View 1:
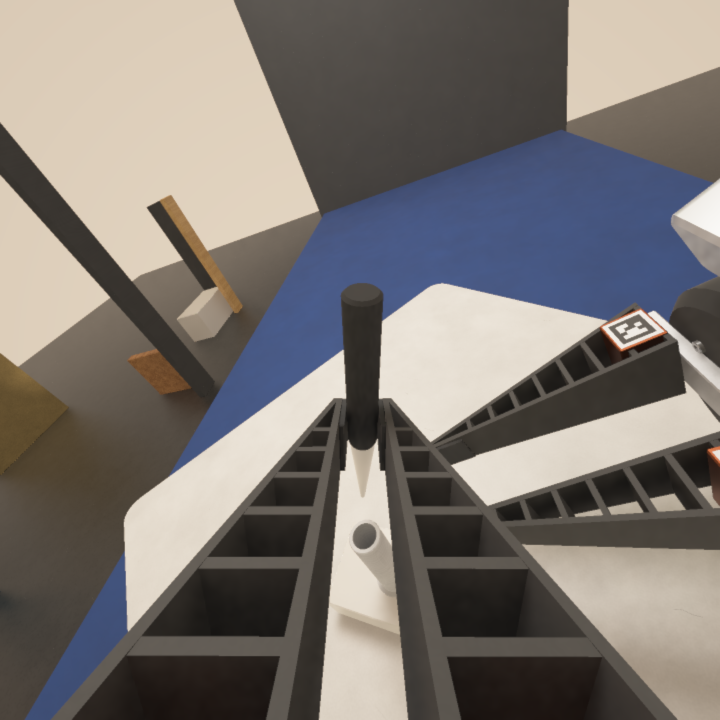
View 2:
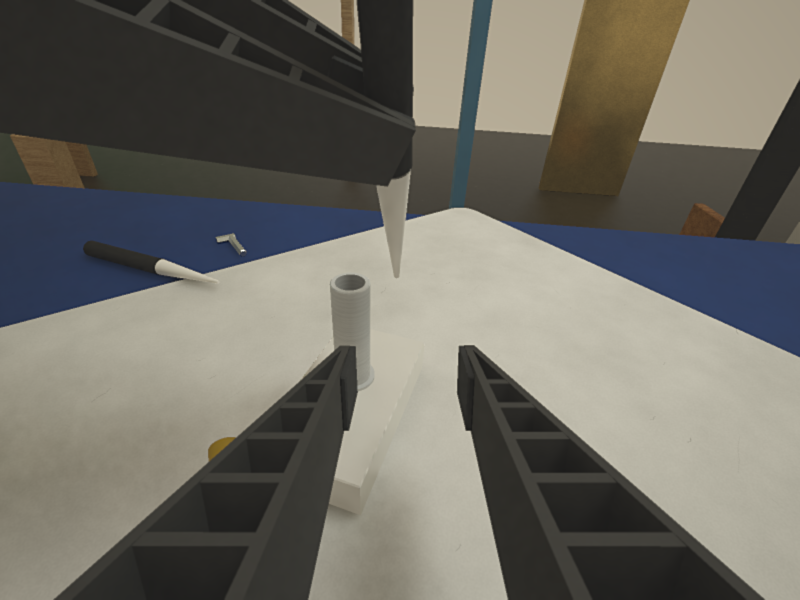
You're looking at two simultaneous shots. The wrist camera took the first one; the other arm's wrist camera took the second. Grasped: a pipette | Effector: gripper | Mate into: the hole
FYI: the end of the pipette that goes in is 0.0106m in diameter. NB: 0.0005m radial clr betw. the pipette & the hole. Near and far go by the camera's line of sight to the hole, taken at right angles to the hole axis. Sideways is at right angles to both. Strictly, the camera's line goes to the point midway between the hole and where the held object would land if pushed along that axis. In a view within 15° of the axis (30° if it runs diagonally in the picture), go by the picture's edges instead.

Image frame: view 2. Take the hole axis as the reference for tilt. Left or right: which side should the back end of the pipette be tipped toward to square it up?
Right
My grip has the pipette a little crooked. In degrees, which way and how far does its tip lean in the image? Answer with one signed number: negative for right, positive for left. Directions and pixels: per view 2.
-5°
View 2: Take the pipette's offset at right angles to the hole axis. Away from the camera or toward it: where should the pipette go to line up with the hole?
Away from it
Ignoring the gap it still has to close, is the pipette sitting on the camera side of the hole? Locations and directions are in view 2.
Yes
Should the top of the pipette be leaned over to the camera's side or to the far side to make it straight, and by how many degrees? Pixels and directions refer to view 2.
To the far side, 19 degrees.
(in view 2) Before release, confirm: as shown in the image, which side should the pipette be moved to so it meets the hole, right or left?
Left
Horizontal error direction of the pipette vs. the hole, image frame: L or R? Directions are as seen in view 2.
R
